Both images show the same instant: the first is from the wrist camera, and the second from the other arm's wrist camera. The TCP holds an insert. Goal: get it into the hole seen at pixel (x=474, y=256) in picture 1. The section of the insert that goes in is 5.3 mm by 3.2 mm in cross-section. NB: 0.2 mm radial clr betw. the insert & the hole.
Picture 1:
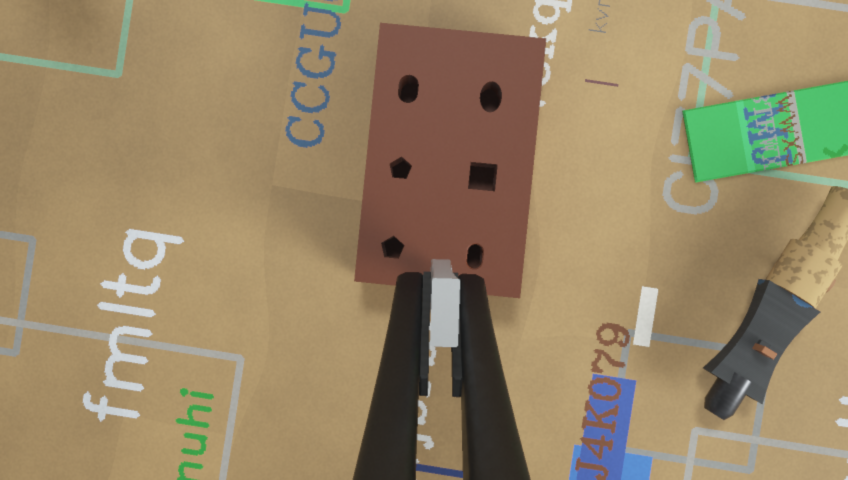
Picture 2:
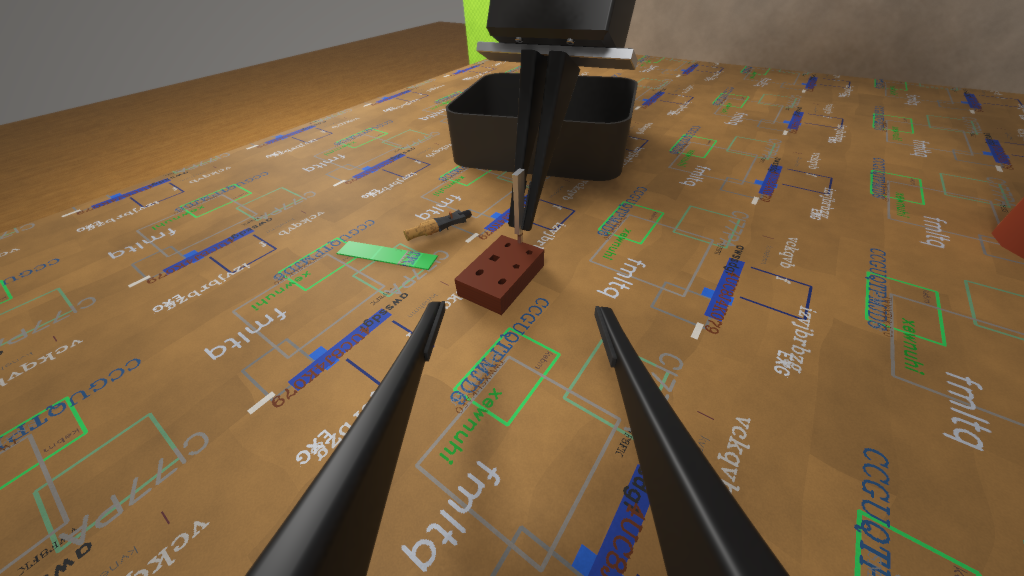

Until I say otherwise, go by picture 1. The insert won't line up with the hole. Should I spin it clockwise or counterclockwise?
Spin it 4° clockwise.
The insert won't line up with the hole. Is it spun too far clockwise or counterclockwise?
It's spun 4° too far counterclockwise.
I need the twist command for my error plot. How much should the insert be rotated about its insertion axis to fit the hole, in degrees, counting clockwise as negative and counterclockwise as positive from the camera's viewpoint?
-4°
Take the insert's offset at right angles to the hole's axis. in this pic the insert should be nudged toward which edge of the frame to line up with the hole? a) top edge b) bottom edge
a
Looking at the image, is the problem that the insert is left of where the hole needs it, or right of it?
It's left of it.
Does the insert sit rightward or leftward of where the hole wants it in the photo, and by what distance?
Leftward, 8.1 mm
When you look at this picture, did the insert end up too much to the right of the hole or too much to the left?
left
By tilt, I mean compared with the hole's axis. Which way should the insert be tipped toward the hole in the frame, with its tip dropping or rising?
dropping
